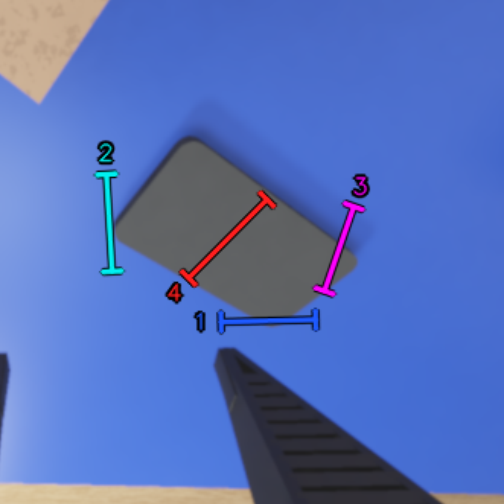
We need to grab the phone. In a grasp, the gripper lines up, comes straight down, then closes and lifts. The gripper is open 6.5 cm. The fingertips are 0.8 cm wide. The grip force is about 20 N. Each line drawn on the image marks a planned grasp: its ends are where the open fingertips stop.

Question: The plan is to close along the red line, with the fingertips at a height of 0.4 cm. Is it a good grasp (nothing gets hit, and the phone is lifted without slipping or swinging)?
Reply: No.
